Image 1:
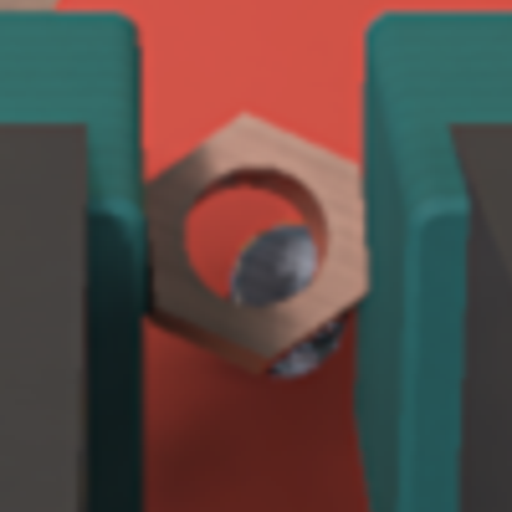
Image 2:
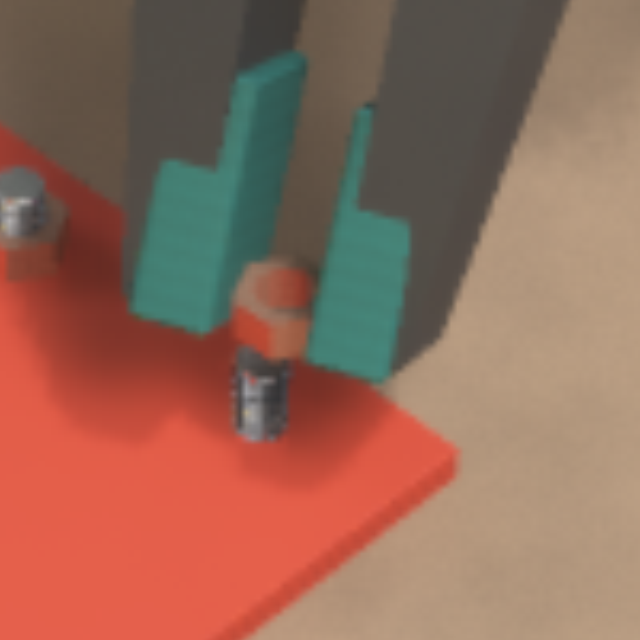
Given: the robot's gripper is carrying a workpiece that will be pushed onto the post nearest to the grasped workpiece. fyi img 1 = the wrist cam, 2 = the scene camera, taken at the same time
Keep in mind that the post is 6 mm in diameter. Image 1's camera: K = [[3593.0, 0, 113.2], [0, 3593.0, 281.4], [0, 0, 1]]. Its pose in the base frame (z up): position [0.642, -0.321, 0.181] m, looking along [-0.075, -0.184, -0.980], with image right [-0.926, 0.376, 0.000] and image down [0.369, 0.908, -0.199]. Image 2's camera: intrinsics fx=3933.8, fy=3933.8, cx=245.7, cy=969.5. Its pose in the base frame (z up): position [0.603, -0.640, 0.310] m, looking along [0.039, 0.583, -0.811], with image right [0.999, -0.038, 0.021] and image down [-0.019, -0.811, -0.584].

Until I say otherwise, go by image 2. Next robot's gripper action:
Tilt the workpiece's rear end 3° right and 3° closer to the camera, pivoting on its bottom. Shift the workpiece 2 mm left and 1 mm farther from the camera. Then push it straight on.
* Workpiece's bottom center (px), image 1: (245, 256)
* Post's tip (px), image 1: (293, 281)
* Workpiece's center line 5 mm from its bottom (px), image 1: (257, 235)
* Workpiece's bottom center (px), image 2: (286, 326)
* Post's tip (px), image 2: (262, 358)
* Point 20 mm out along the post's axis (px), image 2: (267, 216)
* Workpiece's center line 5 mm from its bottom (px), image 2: (284, 289)
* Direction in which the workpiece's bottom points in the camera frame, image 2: [0.03, 0.62, 0.78]
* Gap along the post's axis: 6 mm
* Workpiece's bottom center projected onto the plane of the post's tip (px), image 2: (284, 365)
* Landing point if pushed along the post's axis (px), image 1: (241, 280)
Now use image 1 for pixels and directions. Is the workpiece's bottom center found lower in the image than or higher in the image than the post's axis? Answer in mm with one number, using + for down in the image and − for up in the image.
0
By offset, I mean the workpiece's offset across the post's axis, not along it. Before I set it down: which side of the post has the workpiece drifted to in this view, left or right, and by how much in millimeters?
Left, 2 millimeters
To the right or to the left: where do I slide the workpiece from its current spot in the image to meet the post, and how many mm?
To the right, 2 mm
